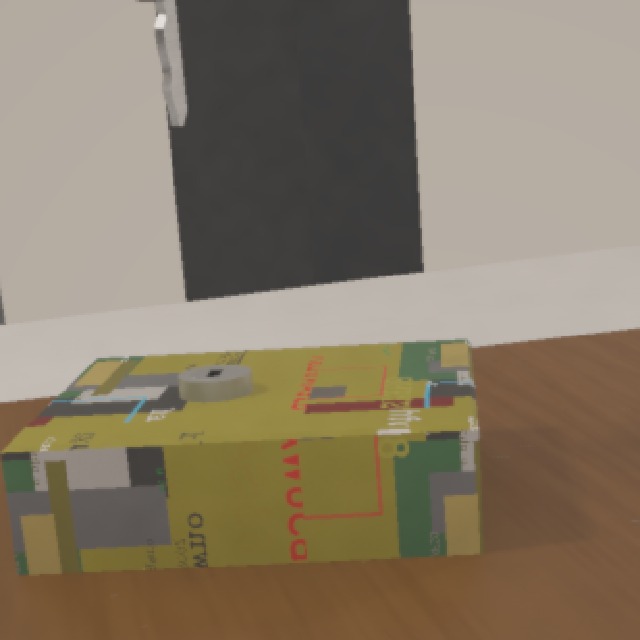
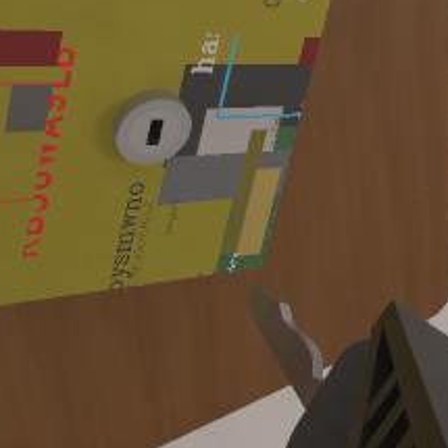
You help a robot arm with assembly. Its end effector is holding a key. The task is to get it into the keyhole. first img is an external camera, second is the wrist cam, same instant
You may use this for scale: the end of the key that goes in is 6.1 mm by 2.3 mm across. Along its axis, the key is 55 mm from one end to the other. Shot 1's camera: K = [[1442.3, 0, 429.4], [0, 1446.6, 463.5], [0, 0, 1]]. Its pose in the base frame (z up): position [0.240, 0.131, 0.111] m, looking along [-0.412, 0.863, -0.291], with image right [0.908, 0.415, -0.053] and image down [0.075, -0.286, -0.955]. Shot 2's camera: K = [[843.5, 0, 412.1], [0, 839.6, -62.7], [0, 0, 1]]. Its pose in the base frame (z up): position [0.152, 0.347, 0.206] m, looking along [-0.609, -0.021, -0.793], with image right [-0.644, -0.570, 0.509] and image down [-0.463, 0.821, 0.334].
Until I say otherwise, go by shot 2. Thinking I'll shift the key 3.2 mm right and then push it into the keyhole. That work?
No. That move goes the wrong way. Tilt the key's rear end 3 degrees to the far side, pivoting on its tip. Roll it 23 degrees counterclockwise, as seen from its rear end. Move the key 3.2 mm left. Then guide it straight in.
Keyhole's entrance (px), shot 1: (214, 373)
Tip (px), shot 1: (177, 125)
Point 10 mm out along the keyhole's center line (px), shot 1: (210, 332)
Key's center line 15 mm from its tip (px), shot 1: (169, 56)
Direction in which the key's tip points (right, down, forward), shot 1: [0.05, 0.94, 0.34]
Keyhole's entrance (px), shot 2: (154, 132)
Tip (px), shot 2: (257, 288)
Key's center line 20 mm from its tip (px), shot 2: (303, 364)
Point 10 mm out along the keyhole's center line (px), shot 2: (166, 155)
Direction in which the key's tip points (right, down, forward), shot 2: [-0.52, -0.28, 0.80]
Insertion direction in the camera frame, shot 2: [-0.51, -0.33, 0.79]
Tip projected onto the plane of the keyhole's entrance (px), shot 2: (167, 124)
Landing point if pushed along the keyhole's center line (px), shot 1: (202, 375)
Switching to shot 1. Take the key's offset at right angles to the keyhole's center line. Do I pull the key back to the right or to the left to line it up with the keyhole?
right
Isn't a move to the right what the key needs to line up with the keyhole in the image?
Yes
